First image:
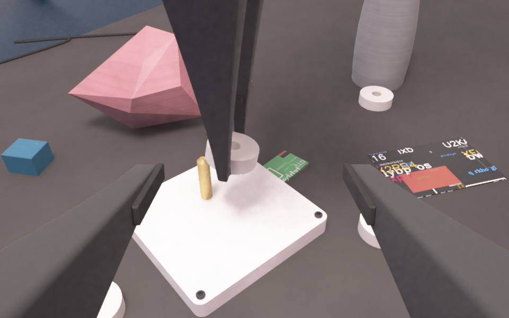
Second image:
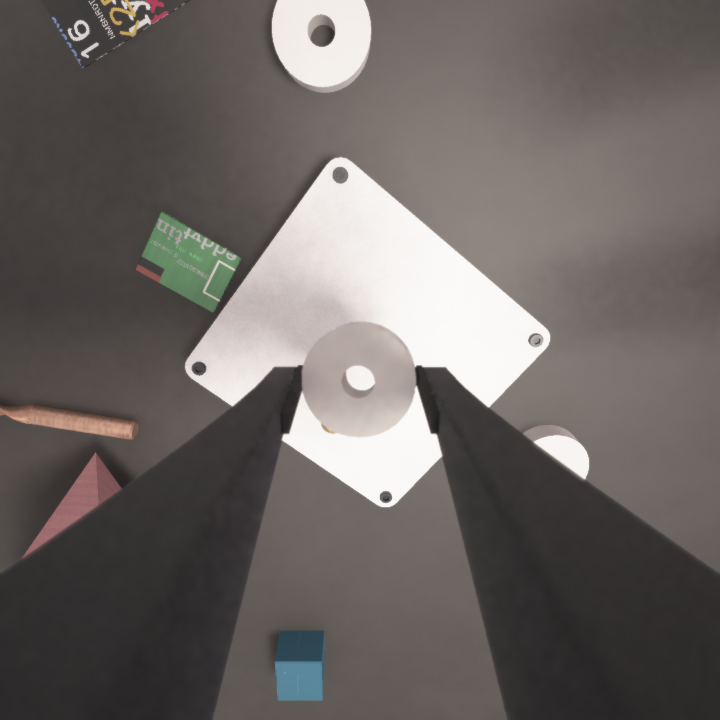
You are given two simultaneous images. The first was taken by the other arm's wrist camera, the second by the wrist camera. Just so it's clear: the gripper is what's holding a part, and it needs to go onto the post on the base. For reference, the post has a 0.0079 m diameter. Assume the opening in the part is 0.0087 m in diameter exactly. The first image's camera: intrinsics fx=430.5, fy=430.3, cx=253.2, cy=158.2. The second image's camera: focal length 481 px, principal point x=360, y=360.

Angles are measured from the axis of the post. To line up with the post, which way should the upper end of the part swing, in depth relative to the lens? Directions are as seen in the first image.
Toward the lens

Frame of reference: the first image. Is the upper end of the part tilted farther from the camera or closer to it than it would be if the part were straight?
farther

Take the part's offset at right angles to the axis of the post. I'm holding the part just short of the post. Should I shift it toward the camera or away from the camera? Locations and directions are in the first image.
I should shift it away from the camera.

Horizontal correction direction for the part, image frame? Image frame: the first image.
left

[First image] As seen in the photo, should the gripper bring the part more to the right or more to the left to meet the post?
It should bring it more to the left.

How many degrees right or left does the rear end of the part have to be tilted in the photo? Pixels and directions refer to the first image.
11° left.

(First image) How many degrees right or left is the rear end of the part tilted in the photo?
11° right.

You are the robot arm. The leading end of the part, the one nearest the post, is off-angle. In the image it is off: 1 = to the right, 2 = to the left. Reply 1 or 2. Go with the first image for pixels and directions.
2
